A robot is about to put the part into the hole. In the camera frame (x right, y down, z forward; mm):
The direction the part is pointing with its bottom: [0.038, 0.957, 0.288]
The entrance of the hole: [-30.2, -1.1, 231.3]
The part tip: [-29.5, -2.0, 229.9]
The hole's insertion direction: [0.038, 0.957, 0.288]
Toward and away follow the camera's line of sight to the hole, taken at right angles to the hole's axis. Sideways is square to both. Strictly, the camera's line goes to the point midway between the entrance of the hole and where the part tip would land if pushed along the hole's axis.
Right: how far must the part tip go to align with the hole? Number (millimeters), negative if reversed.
-0.6
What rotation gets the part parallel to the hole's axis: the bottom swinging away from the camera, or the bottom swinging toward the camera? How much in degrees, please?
0 deg
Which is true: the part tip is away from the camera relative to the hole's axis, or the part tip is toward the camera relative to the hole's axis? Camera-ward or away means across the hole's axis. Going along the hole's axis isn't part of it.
toward
